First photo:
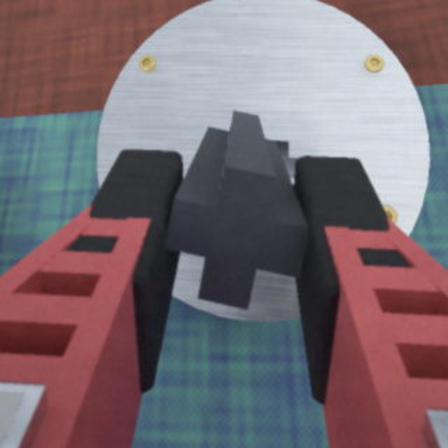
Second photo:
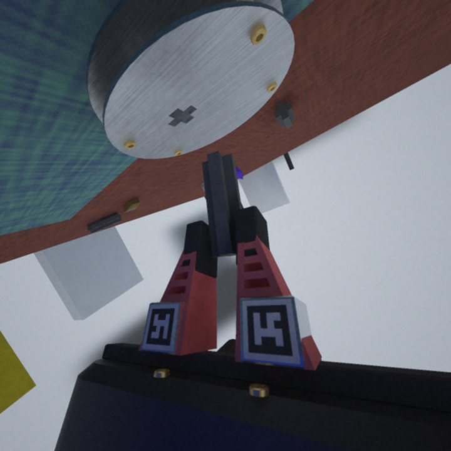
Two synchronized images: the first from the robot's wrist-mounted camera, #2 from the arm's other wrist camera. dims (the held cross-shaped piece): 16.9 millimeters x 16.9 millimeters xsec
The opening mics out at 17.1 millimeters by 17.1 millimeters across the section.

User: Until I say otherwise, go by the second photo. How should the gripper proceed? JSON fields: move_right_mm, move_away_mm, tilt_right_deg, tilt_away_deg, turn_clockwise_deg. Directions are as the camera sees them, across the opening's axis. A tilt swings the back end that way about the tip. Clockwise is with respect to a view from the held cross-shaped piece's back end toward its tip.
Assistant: {"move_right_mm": -7.7, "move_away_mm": 3.4, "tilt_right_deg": 16, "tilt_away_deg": 21, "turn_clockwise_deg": -10}
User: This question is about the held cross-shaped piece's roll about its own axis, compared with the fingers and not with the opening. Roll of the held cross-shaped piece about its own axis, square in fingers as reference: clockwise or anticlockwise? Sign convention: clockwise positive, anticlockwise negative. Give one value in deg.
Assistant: 10
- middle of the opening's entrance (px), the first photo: (278, 167)
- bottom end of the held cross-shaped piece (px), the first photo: (239, 145)
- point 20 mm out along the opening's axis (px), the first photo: (275, 154)
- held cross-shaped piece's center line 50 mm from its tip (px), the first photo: (236, 233)
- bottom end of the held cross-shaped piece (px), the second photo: (218, 161)
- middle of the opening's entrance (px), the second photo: (182, 116)
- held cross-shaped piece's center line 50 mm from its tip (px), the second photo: (230, 251)
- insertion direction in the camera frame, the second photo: [-0.42, -0.90, -0.10]
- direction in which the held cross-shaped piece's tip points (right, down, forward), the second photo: [-0.13, -0.97, 0.23]
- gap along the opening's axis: 30.7 mm
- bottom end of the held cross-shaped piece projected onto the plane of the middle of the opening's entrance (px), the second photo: (193, 107)
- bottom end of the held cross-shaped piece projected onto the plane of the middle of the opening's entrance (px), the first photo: (251, 167)
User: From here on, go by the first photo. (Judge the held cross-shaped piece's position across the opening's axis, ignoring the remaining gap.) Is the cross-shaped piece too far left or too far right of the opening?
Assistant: left
